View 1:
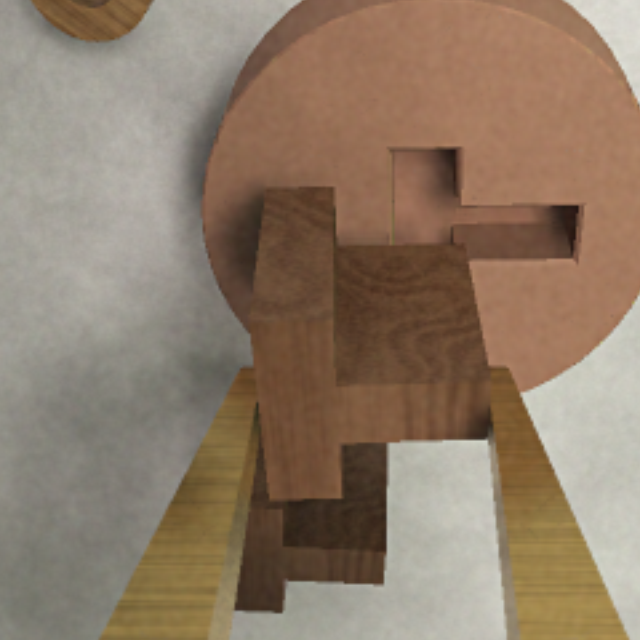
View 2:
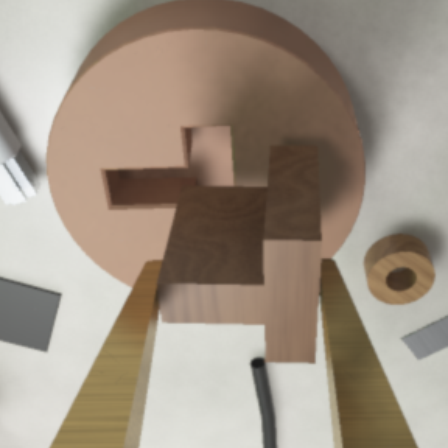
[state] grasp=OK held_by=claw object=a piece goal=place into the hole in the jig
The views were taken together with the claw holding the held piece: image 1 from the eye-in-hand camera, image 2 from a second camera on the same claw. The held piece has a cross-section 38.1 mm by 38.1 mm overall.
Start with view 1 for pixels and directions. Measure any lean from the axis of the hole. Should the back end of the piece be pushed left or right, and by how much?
Left, 3°
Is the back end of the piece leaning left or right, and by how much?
Right, 3°
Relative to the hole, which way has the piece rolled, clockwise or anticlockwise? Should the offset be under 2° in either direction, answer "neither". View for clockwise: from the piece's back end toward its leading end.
neither
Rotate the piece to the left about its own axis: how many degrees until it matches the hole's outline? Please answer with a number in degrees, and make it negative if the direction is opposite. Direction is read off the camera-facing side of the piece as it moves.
1
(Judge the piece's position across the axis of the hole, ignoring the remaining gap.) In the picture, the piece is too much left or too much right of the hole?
Too much left
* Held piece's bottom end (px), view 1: [369, 272]
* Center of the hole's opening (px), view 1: [485, 236]
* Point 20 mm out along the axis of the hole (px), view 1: [491, 288]
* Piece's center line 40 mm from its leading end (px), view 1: [374, 397]
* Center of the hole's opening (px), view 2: [170, 187]
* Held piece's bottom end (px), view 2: [249, 204]
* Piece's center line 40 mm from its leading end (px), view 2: [239, 292]
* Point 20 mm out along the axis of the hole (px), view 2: [163, 224]
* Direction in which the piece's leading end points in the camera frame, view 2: [0.05, -0.62, 0.78]
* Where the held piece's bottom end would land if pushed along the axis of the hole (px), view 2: [249, 183]
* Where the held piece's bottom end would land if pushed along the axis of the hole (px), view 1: [370, 241]
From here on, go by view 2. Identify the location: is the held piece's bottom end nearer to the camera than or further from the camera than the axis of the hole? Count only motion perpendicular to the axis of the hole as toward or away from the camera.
Nearer
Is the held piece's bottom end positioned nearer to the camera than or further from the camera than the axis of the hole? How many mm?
Nearer, 4.8 mm
